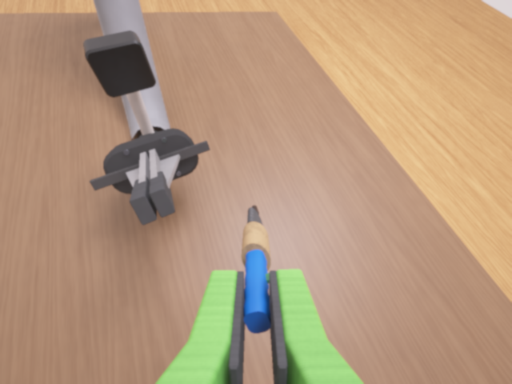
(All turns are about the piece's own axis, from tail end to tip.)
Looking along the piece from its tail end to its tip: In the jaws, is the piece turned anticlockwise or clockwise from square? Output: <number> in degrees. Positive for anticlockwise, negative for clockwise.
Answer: 17
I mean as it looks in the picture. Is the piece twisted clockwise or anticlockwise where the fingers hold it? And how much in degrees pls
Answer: 17° anticlockwise
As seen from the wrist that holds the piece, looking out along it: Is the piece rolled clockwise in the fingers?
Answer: no
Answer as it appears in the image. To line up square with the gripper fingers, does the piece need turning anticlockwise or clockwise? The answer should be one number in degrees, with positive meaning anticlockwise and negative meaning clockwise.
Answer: -17
